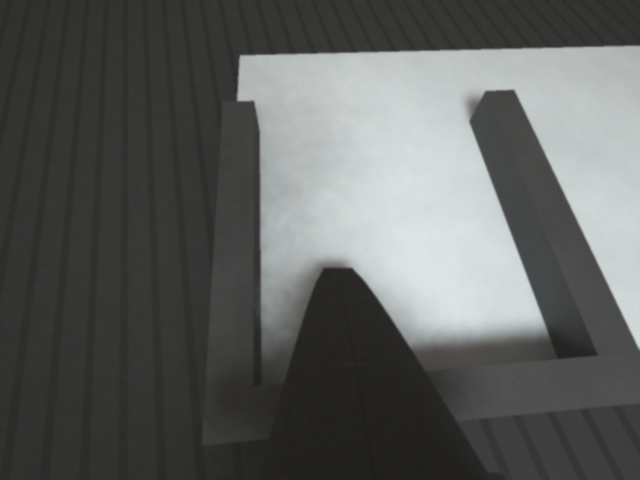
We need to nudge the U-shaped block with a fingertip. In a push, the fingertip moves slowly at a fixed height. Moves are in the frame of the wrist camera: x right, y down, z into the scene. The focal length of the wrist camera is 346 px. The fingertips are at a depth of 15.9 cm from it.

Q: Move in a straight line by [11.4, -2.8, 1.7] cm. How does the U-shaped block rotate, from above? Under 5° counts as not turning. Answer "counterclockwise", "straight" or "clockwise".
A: straight

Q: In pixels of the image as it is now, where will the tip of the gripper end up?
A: [560, 212]

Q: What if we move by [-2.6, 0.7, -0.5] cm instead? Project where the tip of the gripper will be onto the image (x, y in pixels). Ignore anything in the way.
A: [279, 287]
